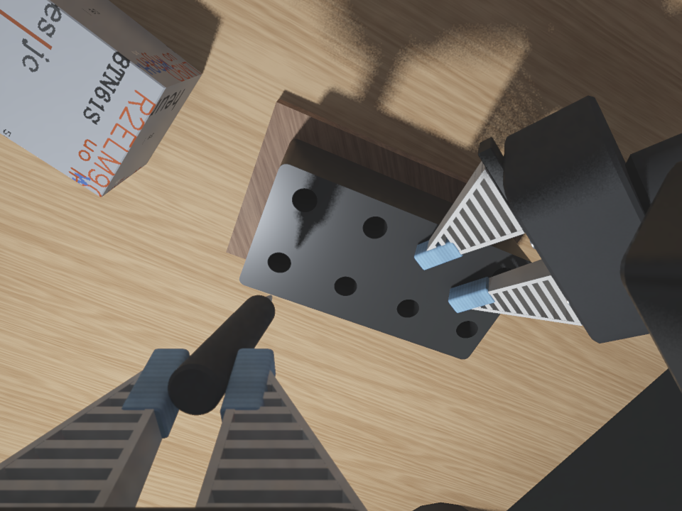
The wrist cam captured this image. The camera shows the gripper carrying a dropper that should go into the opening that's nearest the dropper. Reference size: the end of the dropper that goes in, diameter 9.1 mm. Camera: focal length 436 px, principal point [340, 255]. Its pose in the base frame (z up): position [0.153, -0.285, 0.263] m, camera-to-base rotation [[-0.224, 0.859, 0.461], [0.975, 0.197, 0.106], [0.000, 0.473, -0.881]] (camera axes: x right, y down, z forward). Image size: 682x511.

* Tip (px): [270, 296]
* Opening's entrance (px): [279, 262]
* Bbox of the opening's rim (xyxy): [267, 252, 291, 272]
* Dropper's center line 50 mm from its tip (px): [243, 330]
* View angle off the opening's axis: 30.2 degrees
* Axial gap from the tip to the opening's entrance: 30.6 mm
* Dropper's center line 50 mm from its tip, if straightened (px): [251, 372]

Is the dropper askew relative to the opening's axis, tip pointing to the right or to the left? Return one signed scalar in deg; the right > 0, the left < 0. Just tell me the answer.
7.3

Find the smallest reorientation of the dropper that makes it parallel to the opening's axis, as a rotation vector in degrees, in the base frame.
[-6, 19, 0]

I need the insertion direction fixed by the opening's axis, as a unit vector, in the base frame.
[0.00, 0.00, -1.00]

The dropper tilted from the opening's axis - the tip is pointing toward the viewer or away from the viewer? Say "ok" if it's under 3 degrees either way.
Away

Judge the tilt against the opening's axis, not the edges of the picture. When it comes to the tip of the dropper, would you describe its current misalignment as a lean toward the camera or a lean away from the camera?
Away
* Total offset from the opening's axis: 1.2 mm
